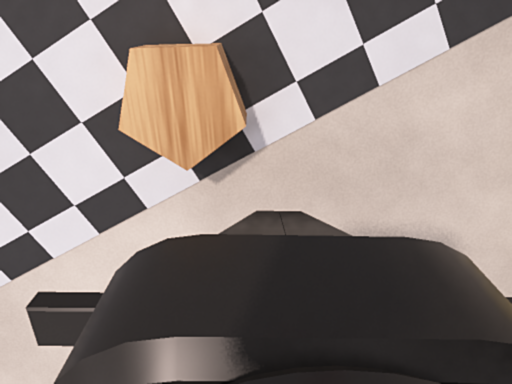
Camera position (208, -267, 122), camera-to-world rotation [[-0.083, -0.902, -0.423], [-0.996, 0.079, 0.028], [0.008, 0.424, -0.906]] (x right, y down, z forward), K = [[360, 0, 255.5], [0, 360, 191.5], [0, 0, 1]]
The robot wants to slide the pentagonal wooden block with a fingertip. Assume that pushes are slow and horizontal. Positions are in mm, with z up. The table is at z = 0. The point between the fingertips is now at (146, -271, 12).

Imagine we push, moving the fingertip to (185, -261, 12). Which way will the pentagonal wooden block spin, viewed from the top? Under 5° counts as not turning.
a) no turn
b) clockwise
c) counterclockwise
c

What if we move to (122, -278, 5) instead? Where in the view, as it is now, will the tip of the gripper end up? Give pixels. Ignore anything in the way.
(299, 260)
